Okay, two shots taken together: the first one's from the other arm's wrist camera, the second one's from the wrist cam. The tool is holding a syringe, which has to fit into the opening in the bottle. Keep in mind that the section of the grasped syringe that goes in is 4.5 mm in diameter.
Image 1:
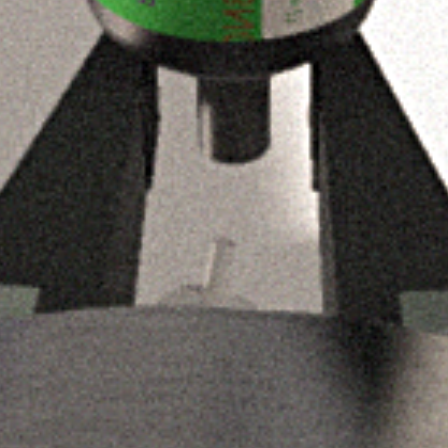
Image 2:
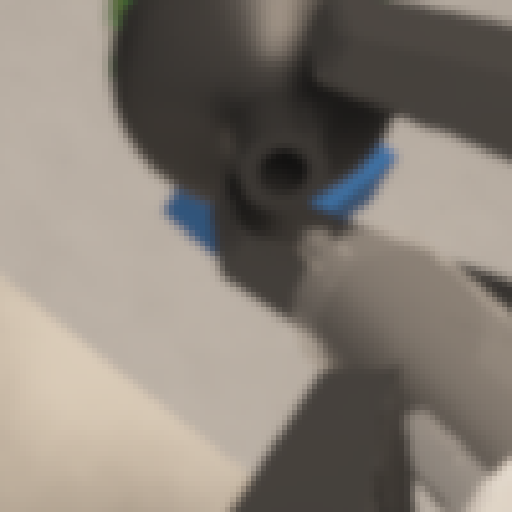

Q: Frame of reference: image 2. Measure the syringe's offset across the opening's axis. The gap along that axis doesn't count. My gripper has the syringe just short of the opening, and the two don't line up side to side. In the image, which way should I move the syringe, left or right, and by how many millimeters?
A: Left, 1.4 mm
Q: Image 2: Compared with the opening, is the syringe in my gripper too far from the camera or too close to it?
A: It's too close to the camera.
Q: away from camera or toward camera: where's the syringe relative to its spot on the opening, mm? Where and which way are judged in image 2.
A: toward camera, 1.6 mm
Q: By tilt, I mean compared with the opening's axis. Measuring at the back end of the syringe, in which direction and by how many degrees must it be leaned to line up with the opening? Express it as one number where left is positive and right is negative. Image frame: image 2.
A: +15.8°
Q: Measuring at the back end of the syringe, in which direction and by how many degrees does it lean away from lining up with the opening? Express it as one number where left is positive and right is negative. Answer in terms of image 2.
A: -15.8°
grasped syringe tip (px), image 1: (223, 242)
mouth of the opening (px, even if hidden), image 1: (234, 142)
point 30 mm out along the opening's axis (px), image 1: (237, 275)
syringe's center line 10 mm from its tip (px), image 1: (215, 291)
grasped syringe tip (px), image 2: (314, 244)
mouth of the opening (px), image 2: (283, 171)
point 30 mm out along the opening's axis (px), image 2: (315, 295)
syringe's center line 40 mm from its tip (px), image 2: (483, 415)
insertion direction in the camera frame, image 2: [-0.27, -0.33, 0.90]
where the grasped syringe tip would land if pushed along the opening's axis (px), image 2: (291, 158)
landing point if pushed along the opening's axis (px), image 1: (220, 142)
